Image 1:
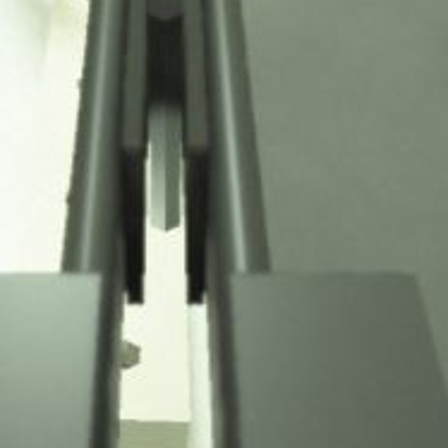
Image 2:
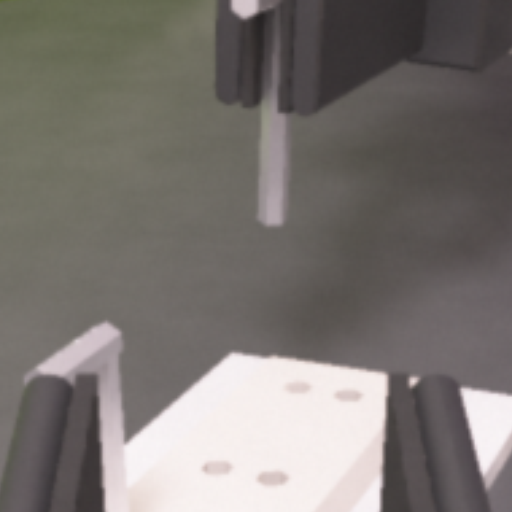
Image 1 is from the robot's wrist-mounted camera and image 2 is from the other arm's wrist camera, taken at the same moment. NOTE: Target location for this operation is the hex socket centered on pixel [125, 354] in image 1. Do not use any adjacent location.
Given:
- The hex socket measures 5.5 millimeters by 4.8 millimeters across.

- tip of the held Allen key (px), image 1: x=165, y=220
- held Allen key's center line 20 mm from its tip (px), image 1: x=165, y=111
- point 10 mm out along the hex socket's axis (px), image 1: x=129, y=311
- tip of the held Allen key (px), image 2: x=272, y=221
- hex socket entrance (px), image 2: x=297, y=387
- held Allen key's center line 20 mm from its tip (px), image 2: x=277, y=105
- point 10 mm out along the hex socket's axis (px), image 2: x=296, y=334
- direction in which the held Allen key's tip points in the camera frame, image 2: [-0.03, 0.92, 0.39]
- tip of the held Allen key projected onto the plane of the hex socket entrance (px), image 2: x=276, y=383
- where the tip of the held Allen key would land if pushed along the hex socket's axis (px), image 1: x=151, y=357

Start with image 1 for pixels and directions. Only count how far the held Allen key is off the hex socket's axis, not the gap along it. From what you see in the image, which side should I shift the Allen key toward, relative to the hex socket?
The left

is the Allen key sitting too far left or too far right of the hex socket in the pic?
too far right

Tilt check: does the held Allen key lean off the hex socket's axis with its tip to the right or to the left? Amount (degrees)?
4 degrees right

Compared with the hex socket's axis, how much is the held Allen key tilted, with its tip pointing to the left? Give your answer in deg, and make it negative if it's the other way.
-4

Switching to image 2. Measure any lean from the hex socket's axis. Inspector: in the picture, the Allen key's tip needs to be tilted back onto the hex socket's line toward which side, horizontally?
Right
